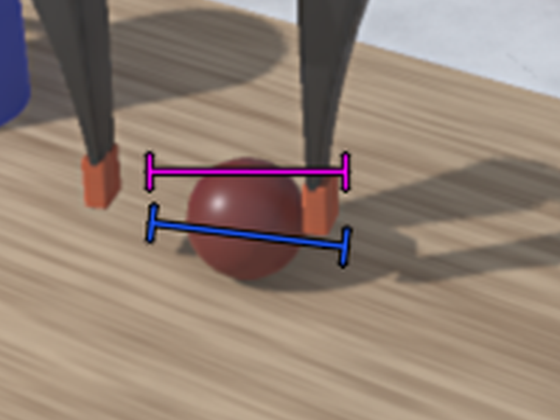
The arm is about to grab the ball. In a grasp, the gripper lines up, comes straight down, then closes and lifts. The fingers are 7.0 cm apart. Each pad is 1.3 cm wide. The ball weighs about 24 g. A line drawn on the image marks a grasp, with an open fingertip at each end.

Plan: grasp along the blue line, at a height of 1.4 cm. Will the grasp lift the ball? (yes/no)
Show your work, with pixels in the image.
Open fingertips: (151, 223) and (344, 246)
Way in: clear.
The fingers overlap it by 2.8 cm from their tips.
Width at the pads: 4.2 cm
Once gripped, the pads press on it head-on.
Weight: about 24 g
Center of mass: (246, 218), 0.0 cm horizontally from the middle of where it's gripped
The pads can hold that.
Answer: yes
